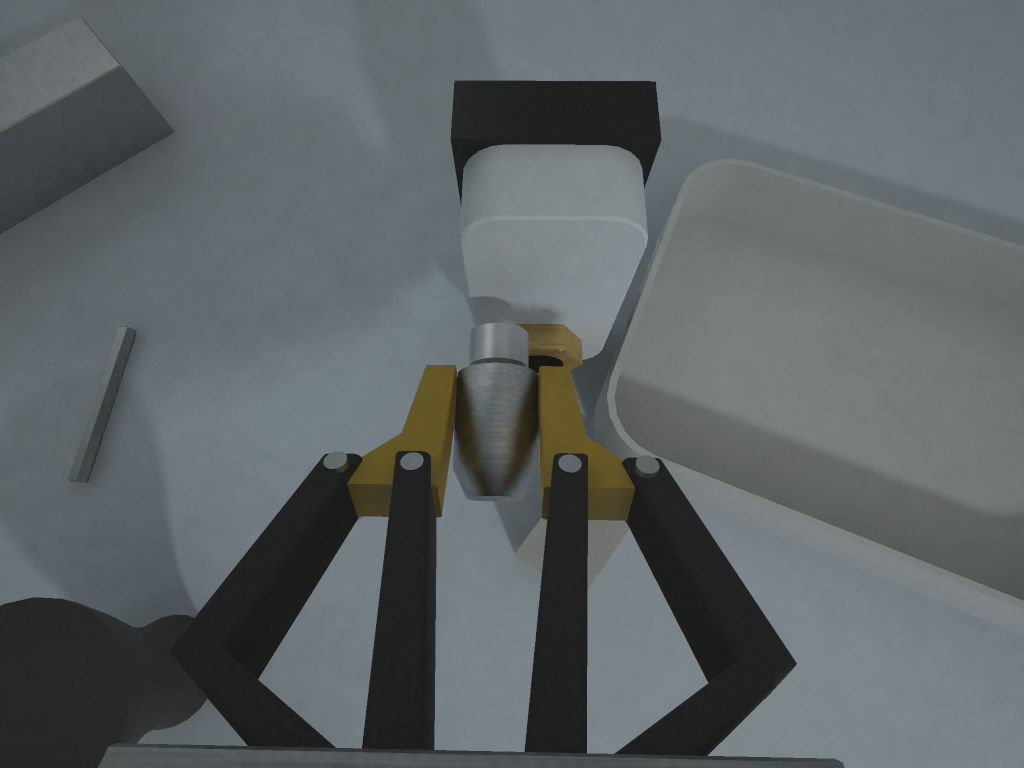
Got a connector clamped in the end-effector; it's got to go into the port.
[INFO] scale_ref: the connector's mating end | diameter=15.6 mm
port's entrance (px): (537, 364)
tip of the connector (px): (499, 327)
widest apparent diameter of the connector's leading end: 41 px
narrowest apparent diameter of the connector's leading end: 17 px
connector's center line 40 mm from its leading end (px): (495, 478)
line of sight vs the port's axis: 70°
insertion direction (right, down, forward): [0.02, -0.95, 0.32]
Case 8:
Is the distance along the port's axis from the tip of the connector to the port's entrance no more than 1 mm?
yes
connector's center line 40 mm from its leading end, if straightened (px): (495, 478)
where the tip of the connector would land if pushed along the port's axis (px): (499, 326)
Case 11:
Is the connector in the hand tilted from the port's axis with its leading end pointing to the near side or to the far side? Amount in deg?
0°
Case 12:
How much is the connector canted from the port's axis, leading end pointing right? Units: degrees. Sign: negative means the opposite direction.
0
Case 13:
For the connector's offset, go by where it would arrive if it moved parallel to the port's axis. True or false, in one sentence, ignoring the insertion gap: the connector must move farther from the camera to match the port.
True, it must move farther from the camera.
